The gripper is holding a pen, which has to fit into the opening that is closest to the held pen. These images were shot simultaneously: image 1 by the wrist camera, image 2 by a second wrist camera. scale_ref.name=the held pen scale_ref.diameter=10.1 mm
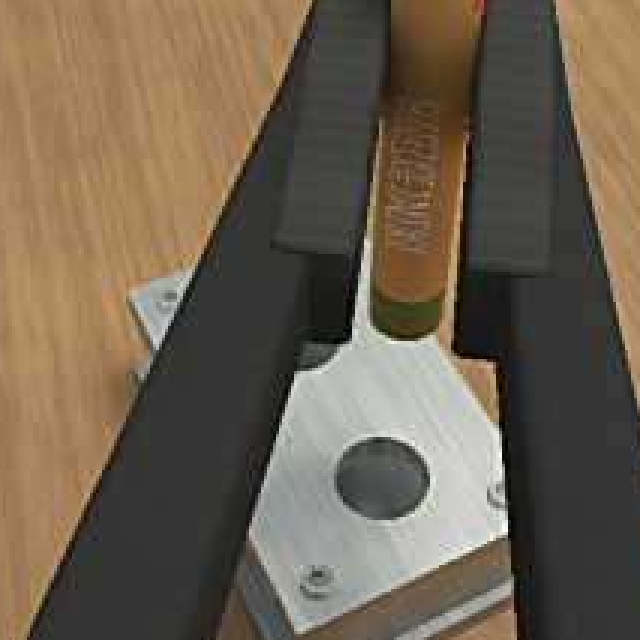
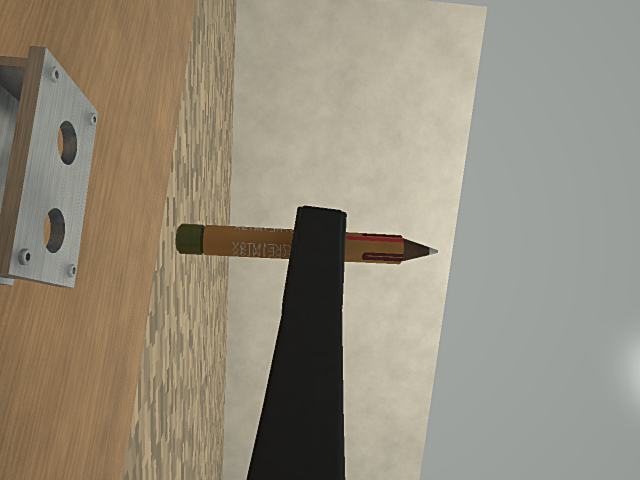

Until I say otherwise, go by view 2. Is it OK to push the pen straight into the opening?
Yes. It's lined up and straight, so push it straight in.
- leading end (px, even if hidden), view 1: (404,315)
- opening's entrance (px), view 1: (381,477)
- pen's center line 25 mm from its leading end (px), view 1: (417,185)
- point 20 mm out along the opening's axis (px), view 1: (389,398)
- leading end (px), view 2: (178,238)
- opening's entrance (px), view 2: (54,230)
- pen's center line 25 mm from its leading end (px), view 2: (255,242)
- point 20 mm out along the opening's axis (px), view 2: (119,233)
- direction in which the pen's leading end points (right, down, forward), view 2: [-0.99, -0.05, -0.09]
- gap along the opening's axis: 38 mm
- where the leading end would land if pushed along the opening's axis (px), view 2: (55,232)
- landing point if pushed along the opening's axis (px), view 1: (387,477)
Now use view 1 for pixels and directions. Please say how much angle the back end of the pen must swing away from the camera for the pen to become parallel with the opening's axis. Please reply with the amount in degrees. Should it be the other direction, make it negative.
0
